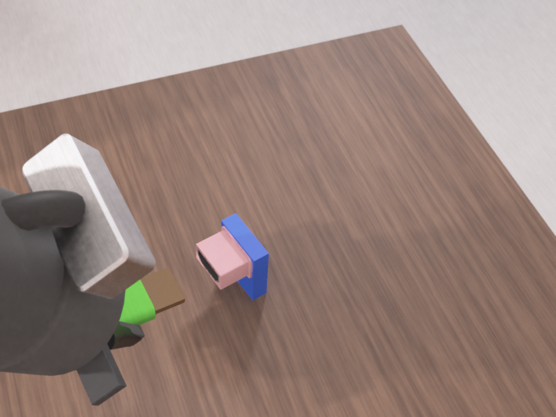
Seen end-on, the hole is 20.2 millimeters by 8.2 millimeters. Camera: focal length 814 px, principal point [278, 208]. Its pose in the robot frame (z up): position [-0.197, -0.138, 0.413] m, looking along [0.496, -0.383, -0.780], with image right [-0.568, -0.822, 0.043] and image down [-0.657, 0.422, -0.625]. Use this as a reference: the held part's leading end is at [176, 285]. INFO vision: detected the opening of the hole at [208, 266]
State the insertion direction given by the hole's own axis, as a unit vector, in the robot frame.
[0.00, -1.00, 0.00]
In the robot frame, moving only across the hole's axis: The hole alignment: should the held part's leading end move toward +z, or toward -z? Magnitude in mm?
-z, 11.7 mm
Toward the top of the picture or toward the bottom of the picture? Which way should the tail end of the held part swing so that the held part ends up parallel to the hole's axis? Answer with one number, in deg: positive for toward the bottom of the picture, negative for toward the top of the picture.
+6
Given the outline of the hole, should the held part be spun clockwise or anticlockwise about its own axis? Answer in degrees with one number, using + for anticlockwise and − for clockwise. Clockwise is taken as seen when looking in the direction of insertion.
+10
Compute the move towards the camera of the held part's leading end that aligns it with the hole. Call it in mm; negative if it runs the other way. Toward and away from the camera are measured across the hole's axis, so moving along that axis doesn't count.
-14.3
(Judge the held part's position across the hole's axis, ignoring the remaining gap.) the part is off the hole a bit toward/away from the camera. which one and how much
toward, 14.3 mm
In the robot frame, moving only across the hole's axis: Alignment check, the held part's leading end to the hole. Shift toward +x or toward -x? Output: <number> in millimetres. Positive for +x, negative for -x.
+8.3
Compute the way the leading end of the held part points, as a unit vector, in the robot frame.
[-0.08, -0.99, -0.07]
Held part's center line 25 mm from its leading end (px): [131, 303]
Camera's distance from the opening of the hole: 44.5 cm
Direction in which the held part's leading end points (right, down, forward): [0.86, -0.33, 0.40]
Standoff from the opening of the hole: 23.8 mm
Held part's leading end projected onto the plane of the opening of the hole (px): [216, 265]
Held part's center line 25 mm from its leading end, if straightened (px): [133, 308]
